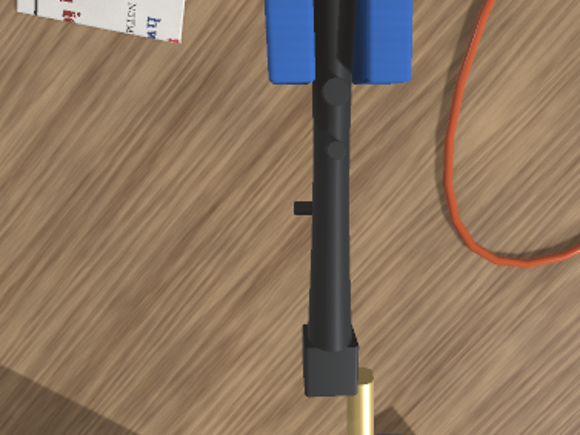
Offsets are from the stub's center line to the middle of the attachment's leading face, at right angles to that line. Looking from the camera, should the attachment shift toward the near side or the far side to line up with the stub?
Far side
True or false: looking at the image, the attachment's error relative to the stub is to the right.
False
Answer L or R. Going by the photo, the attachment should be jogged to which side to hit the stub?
R
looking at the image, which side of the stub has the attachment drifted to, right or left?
left
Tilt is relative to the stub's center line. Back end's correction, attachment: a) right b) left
b
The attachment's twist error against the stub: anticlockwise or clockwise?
The twist error is anticlockwise.
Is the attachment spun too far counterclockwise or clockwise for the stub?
Counterclockwise
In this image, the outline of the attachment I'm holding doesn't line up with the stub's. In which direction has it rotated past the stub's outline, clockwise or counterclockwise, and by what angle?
Counterclockwise, 7°.
